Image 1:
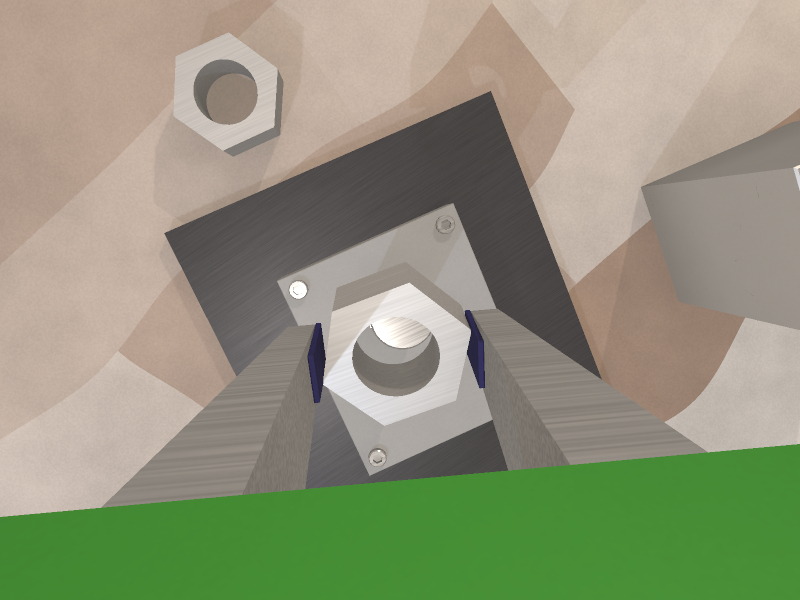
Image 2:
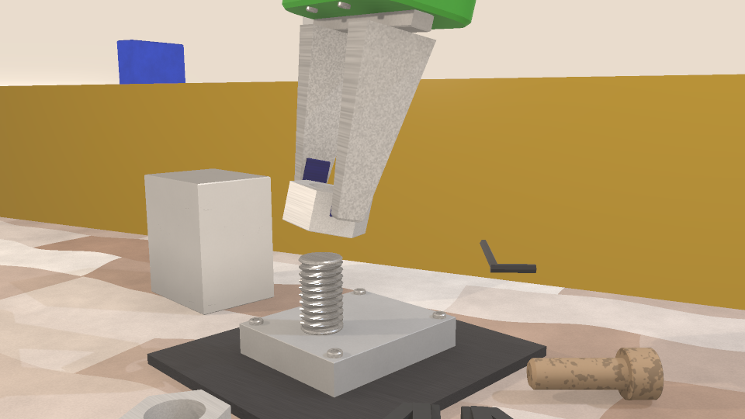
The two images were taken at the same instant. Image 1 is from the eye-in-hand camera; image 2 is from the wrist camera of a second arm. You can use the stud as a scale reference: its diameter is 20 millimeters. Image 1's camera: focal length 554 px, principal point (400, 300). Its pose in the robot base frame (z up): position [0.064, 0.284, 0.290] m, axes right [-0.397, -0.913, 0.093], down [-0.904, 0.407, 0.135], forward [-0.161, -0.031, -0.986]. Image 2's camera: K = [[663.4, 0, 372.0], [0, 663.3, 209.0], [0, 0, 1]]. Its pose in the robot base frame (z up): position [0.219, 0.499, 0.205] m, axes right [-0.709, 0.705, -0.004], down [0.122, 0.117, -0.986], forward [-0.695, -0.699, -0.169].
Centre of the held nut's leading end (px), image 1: (393, 329)
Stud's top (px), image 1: (403, 317)
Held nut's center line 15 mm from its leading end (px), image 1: (395, 353)
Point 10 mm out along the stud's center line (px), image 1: (406, 323)
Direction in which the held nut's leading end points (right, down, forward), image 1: [-0.04, -0.34, 0.94]
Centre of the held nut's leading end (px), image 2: (324, 226)
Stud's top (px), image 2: (320, 256)
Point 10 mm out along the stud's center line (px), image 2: (320, 234)
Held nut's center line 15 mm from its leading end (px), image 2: (331, 193)
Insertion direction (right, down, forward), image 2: [0.00, 0.99, 0.17]
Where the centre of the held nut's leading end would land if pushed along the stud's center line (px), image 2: (324, 258)
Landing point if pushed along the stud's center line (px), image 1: (389, 319)
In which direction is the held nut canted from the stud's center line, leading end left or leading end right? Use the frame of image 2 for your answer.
Left
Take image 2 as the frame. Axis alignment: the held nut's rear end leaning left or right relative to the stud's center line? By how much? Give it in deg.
Right, 12°
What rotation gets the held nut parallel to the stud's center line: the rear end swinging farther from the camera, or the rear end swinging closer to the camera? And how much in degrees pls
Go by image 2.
Closer, 1°
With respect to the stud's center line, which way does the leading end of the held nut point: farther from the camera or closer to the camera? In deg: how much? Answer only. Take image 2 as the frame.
Closer, 1°
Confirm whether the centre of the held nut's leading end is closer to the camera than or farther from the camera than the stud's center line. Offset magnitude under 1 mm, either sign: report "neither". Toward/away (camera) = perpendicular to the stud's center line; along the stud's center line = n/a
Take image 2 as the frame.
Closer
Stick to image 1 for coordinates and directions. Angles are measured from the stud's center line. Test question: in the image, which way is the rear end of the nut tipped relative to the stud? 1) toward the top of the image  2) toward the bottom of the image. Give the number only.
2
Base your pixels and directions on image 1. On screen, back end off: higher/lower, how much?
Lower, 12°
